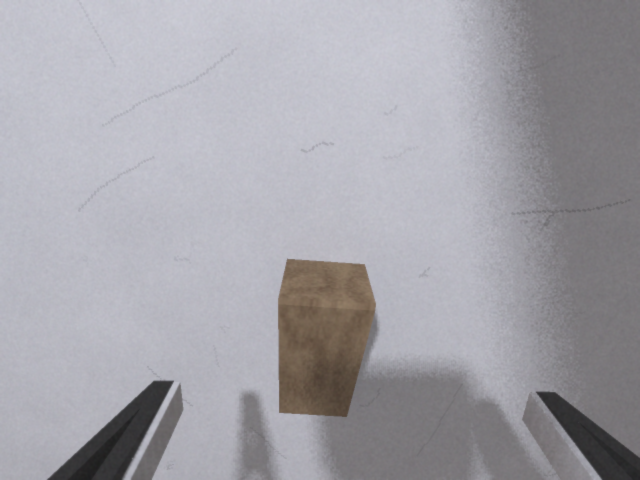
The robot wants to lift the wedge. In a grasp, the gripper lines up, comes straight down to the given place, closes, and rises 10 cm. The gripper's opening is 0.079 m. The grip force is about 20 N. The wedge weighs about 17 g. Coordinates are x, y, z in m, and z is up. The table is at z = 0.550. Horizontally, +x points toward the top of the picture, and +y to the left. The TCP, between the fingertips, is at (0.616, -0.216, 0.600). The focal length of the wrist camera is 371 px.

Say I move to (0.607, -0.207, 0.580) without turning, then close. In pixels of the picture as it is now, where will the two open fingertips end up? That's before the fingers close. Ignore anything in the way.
(179, 371) and (452, 379)

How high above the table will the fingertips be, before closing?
0.030 m

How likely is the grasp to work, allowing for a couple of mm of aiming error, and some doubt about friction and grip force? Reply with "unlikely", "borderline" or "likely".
unlikely

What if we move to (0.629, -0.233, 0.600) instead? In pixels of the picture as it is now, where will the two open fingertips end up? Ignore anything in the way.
(251, 346) and (611, 357)

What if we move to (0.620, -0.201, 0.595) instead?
(125, 366) and (454, 376)

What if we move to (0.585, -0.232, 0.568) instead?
(273, 399) and (505, 406)

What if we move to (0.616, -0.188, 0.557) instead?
(143, 302) and (376, 309)

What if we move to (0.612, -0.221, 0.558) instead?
(241, 315) and (472, 322)

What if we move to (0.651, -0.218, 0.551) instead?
(226, 196) and (471, 205)

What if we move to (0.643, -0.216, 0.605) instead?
(155, 302) and (565, 314)
